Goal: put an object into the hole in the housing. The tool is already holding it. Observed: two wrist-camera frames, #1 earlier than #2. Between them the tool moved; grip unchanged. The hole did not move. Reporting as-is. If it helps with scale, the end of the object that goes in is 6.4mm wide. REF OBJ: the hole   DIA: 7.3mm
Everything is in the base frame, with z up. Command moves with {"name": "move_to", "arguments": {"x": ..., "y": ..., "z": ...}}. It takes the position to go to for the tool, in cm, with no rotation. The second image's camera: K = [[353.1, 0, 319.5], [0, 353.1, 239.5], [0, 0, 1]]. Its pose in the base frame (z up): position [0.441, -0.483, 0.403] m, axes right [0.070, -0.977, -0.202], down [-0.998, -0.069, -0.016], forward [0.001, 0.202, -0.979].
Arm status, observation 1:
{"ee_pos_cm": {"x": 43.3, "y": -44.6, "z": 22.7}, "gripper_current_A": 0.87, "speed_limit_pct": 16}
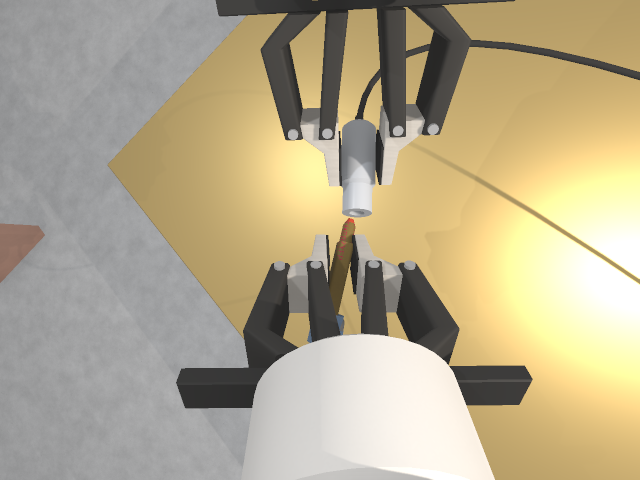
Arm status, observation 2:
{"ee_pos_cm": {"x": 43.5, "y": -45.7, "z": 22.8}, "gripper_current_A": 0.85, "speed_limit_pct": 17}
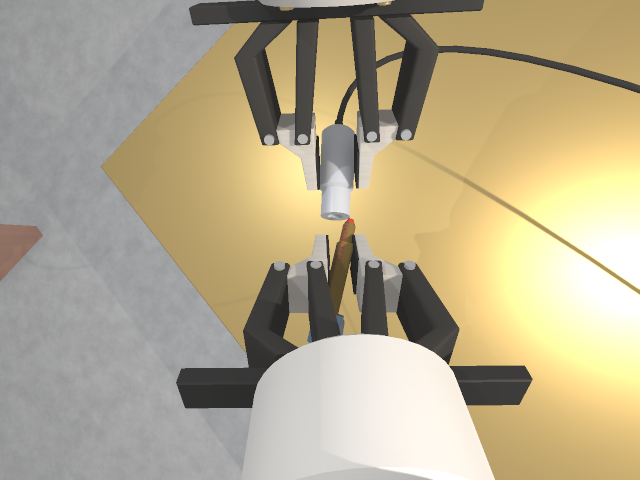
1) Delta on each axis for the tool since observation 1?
{"x": 0.2, "y": -1.1, "z": 0.1}
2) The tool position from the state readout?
{"x": 43.5, "y": -45.7, "z": 22.8}
